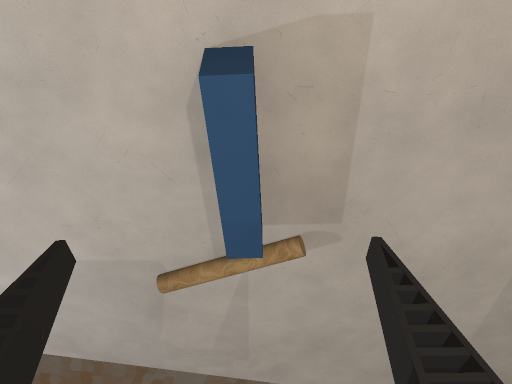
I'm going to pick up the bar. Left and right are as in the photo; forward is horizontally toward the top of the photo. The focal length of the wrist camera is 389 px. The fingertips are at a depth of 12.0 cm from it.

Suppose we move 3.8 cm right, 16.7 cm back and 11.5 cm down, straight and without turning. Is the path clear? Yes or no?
No

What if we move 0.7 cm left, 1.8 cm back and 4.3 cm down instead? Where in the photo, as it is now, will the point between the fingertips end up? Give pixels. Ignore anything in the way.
(212, 195)

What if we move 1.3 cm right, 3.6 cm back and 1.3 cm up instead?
(260, 345)

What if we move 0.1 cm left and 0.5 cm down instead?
(215, 237)

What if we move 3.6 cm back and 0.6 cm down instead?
(226, 296)
